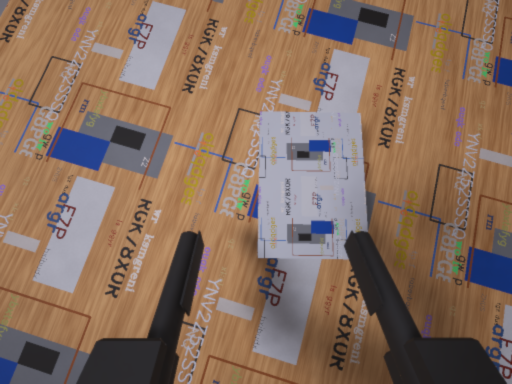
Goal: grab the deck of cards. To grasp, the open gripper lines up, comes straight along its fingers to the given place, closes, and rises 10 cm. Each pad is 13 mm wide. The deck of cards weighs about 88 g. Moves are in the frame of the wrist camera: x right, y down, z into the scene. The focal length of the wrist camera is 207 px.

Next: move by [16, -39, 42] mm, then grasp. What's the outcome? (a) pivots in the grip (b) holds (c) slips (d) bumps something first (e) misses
d
